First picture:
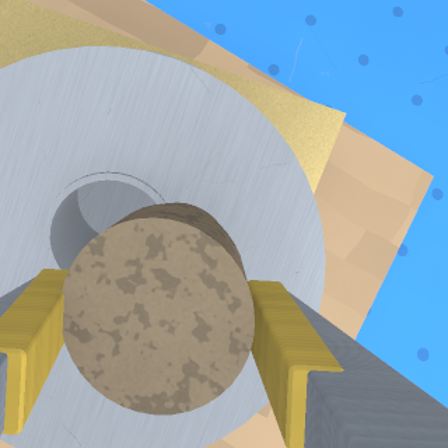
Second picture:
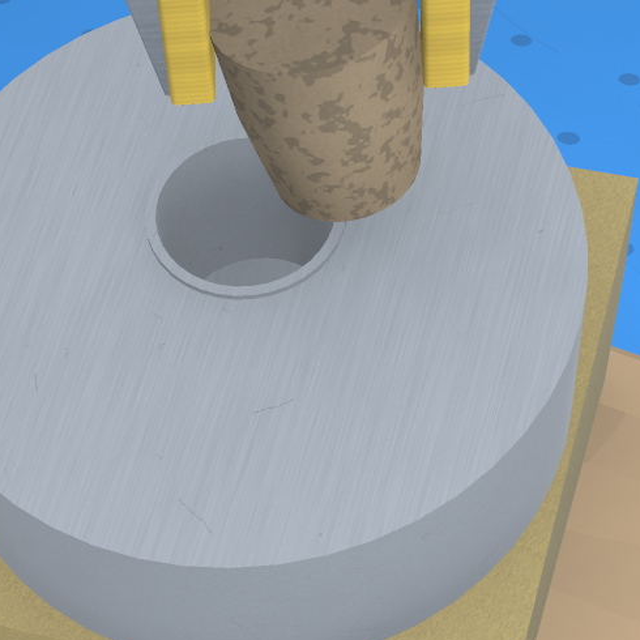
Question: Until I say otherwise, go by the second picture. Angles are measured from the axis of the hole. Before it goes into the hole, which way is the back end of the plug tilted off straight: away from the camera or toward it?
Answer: The back end is tilted 7° away from the camera.
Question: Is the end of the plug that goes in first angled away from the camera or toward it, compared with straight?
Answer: toward
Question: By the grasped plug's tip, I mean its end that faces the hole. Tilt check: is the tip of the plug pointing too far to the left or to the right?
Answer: right
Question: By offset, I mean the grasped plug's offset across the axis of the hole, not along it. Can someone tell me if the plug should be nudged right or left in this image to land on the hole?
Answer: It should be nudged left.
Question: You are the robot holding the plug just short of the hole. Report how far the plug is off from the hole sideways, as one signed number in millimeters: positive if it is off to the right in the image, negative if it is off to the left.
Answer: +19 mm
